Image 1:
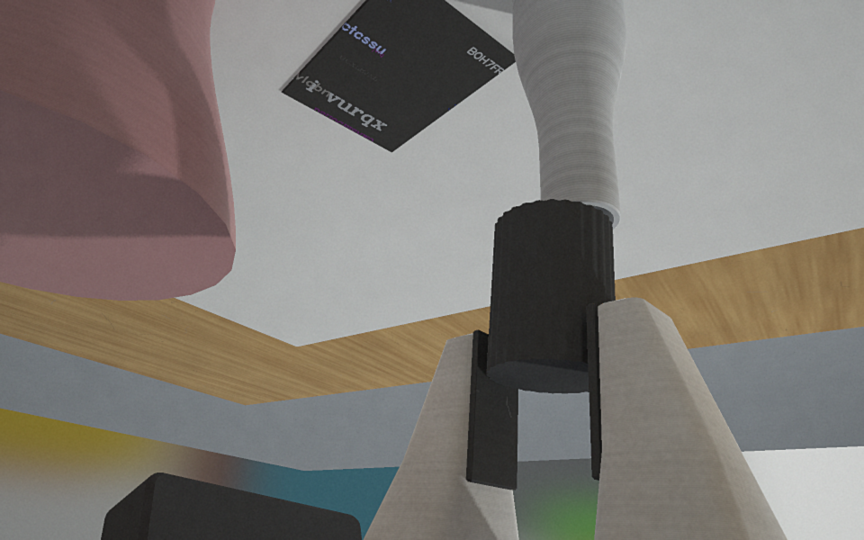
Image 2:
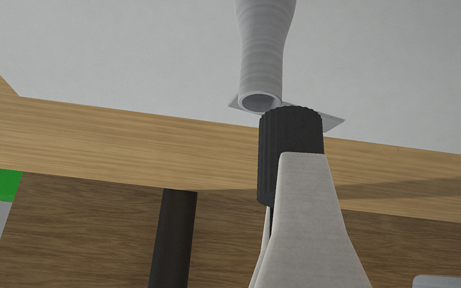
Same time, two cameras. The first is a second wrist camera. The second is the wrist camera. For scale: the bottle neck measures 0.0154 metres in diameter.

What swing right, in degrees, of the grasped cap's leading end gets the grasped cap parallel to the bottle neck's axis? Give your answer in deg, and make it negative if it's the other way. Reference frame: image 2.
+1

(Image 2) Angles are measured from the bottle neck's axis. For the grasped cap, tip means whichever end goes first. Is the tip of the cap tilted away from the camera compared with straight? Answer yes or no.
yes

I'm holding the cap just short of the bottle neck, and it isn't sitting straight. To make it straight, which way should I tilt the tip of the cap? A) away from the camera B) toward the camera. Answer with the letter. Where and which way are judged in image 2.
B
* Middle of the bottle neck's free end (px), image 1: (580, 222)
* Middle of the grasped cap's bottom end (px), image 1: (552, 229)
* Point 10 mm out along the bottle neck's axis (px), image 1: (583, 267)
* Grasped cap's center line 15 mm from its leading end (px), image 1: (551, 306)
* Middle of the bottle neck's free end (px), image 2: (259, 103)
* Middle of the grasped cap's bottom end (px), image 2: (290, 122)
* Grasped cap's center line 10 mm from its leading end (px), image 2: (290, 148)
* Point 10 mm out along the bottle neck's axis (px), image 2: (258, 129)
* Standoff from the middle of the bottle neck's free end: 6.6 mm
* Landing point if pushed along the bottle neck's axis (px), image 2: (290, 105)
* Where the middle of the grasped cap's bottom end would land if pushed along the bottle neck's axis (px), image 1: (551, 199)
